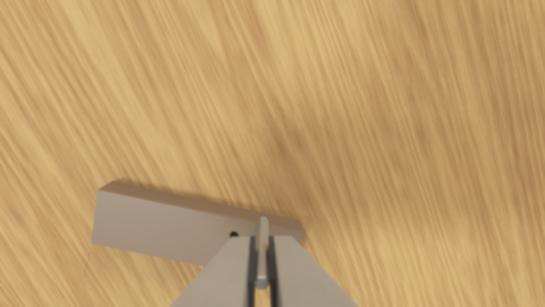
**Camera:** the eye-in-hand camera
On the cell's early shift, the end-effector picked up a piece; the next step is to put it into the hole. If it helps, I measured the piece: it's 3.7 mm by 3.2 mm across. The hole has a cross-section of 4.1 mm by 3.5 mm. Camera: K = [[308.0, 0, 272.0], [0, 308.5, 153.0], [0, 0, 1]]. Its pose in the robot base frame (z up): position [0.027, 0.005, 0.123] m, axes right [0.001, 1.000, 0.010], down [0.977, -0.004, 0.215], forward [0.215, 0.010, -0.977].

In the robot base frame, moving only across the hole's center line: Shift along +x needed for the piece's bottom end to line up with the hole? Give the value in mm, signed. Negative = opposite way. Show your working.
Move right ≈ -10.4 mm, along [0.15, 0.99, 0.00]
Move farther from the camera ≈ 8.8 mm, along [0.99, -0.15, 0.00]
x: -10.4 × 0.15 + 8.8 × 0.99 = 7.2 mm
Answer: 7.2
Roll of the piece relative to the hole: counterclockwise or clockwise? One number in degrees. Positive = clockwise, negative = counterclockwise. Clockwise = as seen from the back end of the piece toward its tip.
-13
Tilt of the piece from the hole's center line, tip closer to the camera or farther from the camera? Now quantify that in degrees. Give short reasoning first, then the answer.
Tip at (263, 220)
30 mm back along its center line: (262, 253)
If it were straight, that would be at (261, 265)
The difference has a component of 11.9 px closer to the camera
At about 3.2 px/mm, that's 11.9 / 3.2 = 3.7 mm
Its back end leans asin(3.7 / 30) = 7° that way, so its tip points farther from the camera
Answer: 7 deg farther
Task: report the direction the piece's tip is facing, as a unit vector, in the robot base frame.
[0.12, -0.01, -0.99]
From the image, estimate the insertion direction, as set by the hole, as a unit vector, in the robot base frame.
[0.00, 0.00, -1.00]
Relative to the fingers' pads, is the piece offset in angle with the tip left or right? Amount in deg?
1 deg right
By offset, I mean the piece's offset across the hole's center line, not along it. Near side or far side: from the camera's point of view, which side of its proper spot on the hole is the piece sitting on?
Near side
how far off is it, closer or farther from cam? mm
closer, 8.8 mm
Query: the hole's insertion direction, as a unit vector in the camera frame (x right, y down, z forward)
[-0.01, -0.22, 0.98]
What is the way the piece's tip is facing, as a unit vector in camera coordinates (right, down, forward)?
[-0.02, -0.09, 1.00]
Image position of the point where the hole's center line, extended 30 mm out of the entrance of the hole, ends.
(222, 284)
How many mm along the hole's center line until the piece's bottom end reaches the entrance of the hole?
1.9 mm
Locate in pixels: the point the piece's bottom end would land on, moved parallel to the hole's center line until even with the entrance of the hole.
(263, 218)
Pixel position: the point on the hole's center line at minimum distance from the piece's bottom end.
(233, 238)
